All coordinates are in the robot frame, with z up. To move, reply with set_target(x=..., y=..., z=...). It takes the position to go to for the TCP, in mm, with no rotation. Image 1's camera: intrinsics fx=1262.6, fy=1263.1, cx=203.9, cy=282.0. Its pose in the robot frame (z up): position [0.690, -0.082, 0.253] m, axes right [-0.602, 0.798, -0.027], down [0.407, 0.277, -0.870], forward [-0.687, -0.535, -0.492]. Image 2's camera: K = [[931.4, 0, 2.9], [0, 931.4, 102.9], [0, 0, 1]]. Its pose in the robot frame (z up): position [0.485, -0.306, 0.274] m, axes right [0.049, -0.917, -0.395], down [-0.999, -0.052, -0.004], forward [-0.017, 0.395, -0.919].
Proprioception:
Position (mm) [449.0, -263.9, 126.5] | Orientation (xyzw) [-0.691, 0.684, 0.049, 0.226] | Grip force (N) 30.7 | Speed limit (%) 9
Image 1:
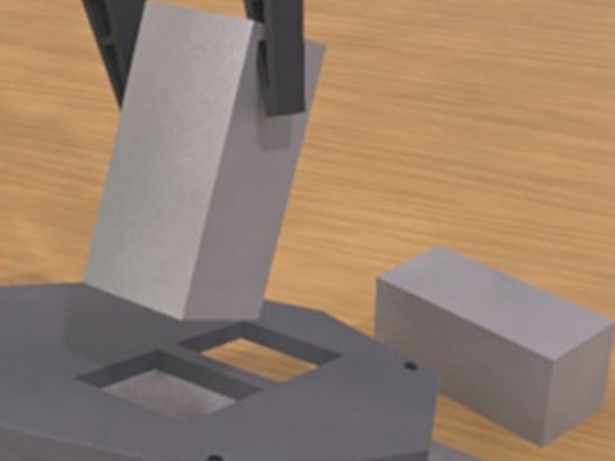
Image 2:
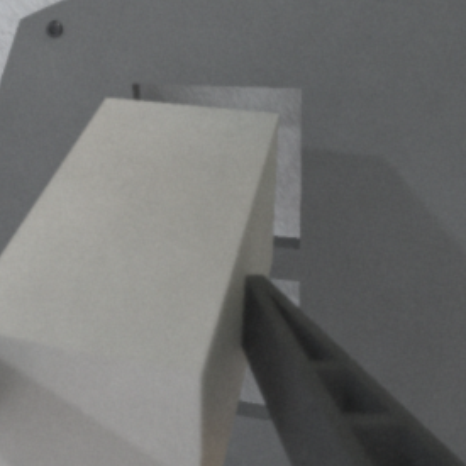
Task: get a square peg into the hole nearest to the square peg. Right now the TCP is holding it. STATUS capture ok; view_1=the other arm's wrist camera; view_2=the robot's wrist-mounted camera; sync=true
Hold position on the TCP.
set_target(x=449.0, y=-263.9, z=126.5)

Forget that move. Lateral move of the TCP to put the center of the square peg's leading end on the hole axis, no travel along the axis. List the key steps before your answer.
Now at [449.0, -263.9, 126.5]
Move by [-5.2, -0.4, -1.5]
x: 449.0 - 5.2 = 443.8
y: -263.9 - 0.4 = -264.3
z: 126.5 - 1.5 = 125.0
Final answer: set_target(x=443.8, y=-264.3, z=125.0)

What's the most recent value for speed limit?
9%
